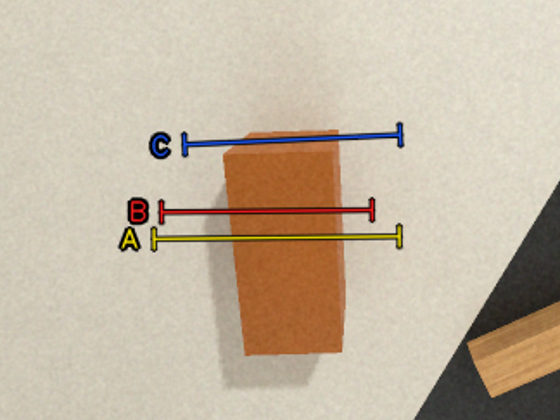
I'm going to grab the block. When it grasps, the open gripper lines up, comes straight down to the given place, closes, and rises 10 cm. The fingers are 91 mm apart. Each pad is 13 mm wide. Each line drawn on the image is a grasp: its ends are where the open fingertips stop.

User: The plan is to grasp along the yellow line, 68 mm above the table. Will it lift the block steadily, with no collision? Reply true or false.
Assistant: false
